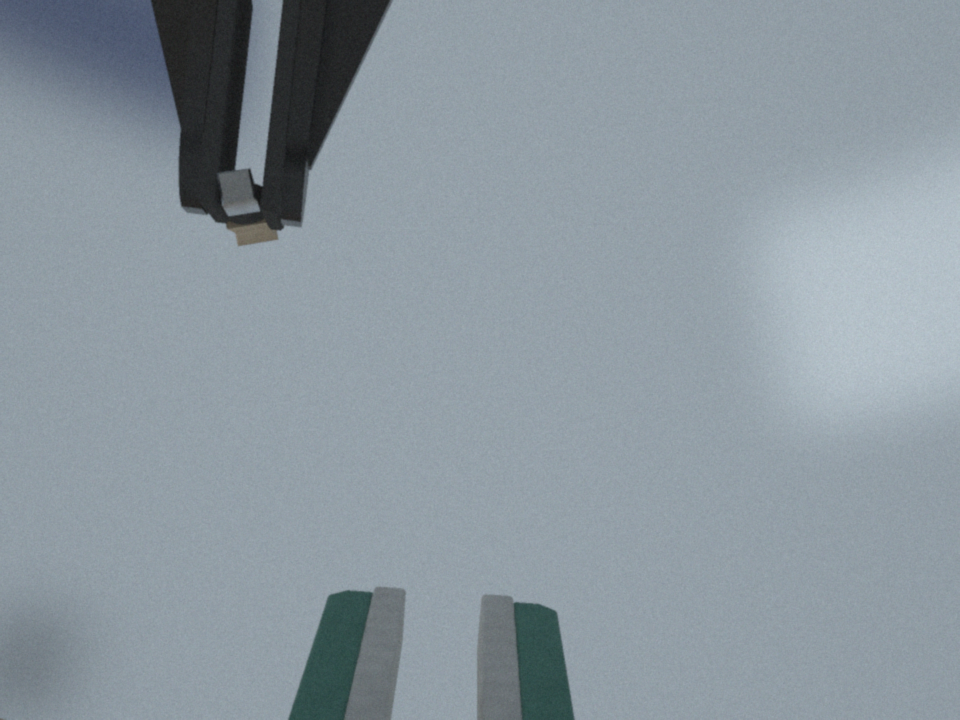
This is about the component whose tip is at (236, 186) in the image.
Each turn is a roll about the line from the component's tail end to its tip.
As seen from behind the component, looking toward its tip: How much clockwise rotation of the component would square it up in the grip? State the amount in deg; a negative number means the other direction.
-17
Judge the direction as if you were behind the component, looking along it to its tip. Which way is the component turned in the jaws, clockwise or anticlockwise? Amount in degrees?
17° clockwise
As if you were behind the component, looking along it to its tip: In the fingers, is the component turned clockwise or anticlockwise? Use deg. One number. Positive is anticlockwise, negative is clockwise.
-17
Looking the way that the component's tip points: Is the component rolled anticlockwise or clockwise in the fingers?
clockwise
